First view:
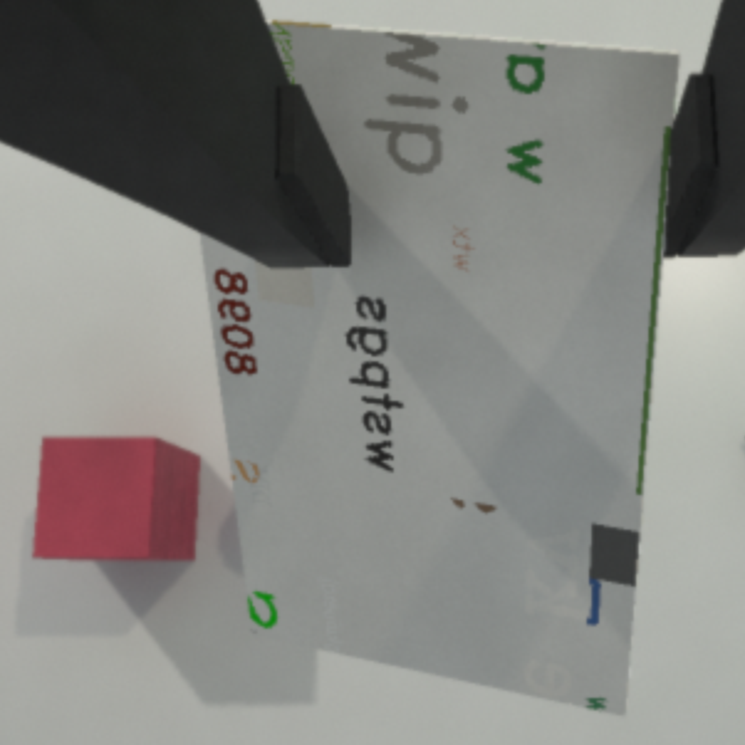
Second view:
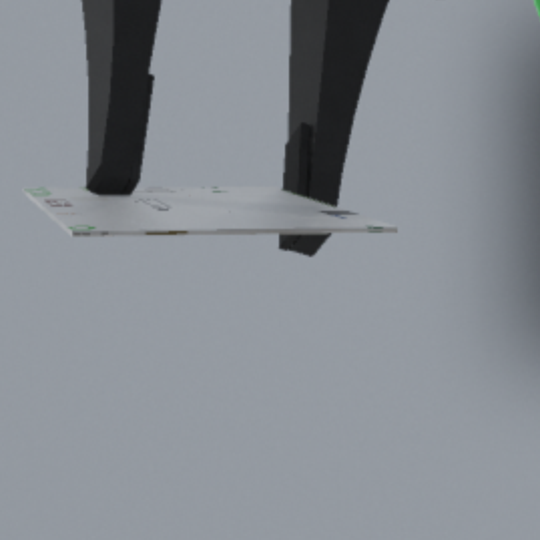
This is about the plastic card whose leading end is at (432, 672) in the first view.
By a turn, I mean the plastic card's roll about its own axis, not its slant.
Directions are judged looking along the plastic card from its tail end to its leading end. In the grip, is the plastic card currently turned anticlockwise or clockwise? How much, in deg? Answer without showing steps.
Clockwise, 17°
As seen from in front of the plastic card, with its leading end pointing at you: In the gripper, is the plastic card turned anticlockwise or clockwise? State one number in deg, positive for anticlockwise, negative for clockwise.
17
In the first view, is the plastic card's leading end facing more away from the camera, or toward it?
Away
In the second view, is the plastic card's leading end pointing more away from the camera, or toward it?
Toward
